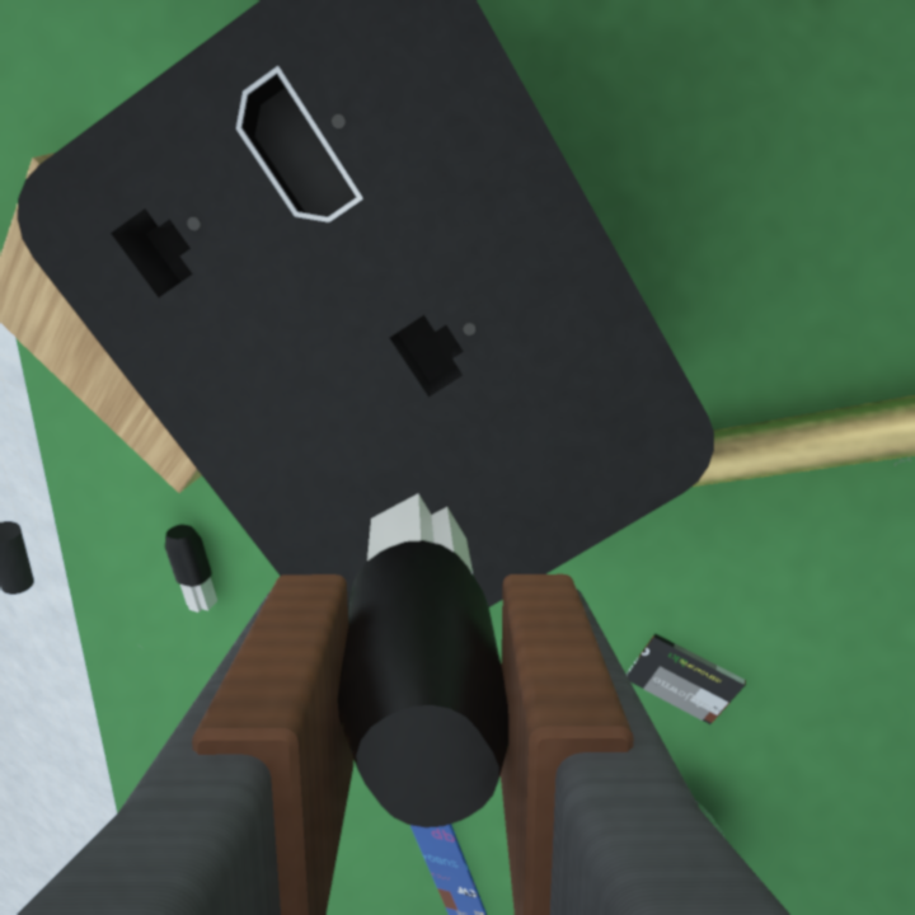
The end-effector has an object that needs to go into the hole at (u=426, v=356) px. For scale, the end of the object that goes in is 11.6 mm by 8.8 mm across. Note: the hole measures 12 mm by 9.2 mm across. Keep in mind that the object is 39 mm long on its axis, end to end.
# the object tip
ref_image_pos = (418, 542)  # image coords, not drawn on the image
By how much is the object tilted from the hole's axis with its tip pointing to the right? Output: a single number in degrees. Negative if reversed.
-3
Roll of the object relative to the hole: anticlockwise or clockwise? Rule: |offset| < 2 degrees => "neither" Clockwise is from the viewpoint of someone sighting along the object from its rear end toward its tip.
clockwise
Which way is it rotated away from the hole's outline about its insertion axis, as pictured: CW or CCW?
CW
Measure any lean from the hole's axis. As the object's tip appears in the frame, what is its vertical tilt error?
Tip tilted up
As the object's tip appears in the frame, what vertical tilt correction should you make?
Tip tilted down
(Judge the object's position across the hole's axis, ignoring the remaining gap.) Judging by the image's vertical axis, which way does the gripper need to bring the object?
Up
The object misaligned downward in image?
Yes
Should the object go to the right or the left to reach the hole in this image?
The right
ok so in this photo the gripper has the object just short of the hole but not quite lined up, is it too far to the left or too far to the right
too far to the left
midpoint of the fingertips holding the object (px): (425, 675)
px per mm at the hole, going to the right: 6.0
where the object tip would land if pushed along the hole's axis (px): (423, 459)
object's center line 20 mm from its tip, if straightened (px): (413, 619)
